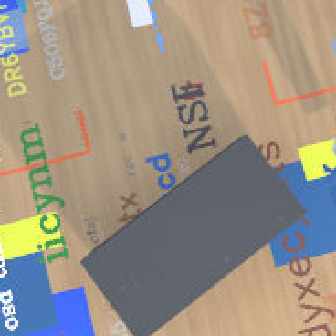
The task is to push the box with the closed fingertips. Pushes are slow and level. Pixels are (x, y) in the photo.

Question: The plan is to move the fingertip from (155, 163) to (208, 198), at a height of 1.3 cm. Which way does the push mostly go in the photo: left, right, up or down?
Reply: right

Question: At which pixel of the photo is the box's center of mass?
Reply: (192, 232)

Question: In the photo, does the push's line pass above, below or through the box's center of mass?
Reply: Above it

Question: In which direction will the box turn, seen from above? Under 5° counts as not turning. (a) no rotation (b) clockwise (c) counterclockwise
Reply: b
